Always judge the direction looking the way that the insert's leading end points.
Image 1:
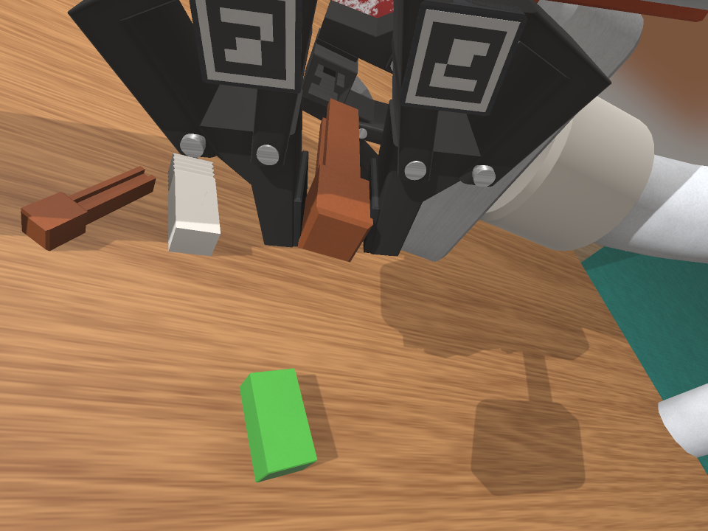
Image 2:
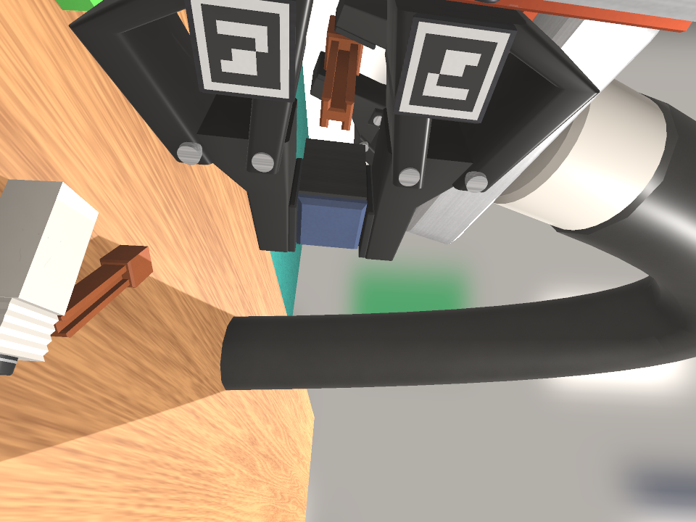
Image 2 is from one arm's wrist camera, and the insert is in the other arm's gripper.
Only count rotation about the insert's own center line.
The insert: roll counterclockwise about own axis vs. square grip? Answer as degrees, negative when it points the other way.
-16

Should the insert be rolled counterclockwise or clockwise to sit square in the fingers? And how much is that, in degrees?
16° counterclockwise
